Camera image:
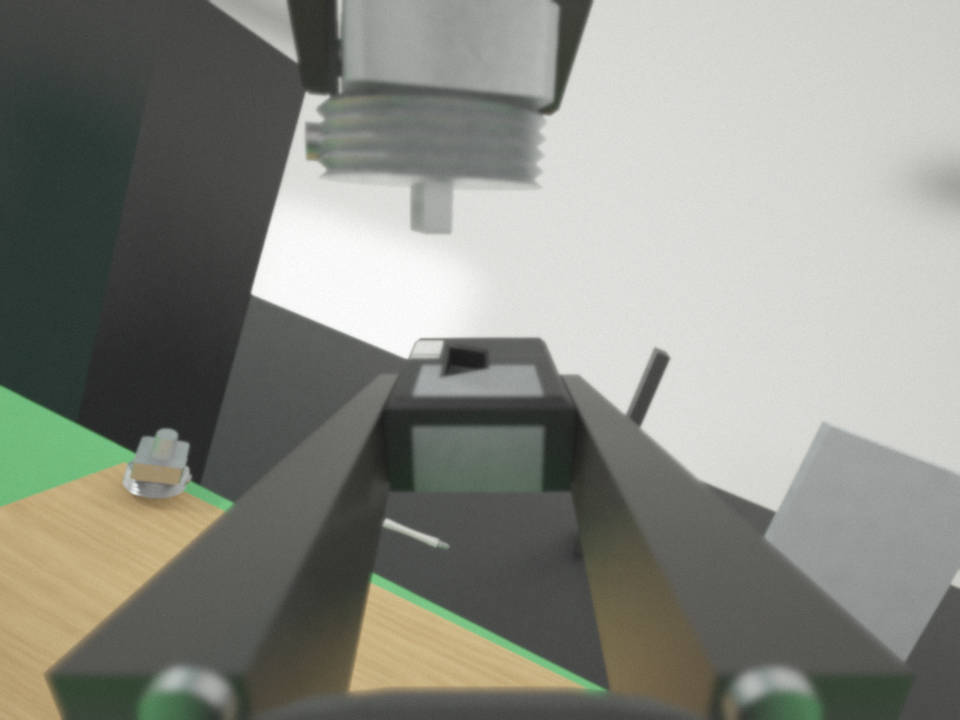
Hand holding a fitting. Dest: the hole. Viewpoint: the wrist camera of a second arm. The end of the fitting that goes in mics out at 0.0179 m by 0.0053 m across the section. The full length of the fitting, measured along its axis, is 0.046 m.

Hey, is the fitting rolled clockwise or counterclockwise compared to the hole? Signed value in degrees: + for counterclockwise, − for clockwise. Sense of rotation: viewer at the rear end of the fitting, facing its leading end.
+14
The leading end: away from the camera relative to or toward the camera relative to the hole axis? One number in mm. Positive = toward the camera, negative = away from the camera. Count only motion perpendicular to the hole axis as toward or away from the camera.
0
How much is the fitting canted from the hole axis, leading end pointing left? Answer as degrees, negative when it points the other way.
+2
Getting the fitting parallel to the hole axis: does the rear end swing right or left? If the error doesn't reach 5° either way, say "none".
none
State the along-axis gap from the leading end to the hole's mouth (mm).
23
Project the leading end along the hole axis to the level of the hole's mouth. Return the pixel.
(434, 358)
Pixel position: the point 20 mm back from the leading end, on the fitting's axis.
(433, 111)
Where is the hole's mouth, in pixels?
(466, 358)
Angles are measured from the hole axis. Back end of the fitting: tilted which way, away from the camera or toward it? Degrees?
Away from the camera, 2°
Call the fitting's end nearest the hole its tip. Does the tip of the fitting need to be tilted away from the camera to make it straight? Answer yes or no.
yes
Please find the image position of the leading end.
(431, 232)
